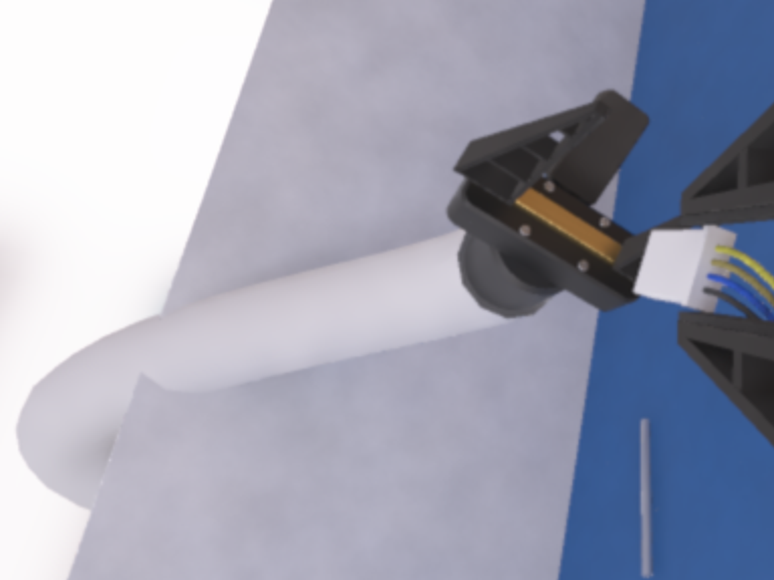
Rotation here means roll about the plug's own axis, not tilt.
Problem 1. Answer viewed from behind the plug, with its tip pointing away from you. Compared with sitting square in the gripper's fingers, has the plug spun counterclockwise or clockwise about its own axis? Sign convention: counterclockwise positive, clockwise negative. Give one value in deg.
-16

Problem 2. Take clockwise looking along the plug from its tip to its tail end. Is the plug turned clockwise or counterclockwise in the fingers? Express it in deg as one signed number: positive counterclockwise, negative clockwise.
16
